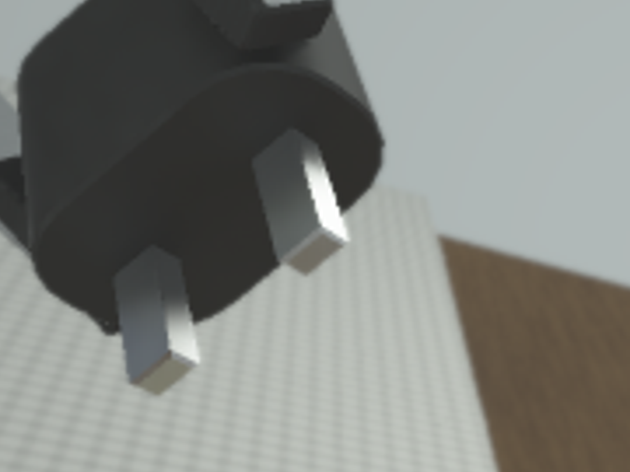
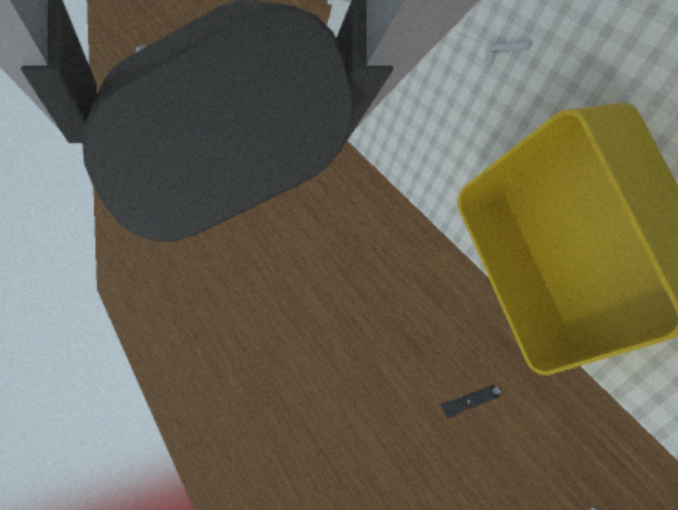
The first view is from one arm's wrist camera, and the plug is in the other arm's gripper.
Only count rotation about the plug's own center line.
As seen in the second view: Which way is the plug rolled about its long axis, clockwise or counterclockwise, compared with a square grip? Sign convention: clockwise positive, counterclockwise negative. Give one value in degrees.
-25
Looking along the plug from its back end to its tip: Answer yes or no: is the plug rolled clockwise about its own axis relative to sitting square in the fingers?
no
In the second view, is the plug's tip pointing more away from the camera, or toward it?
away
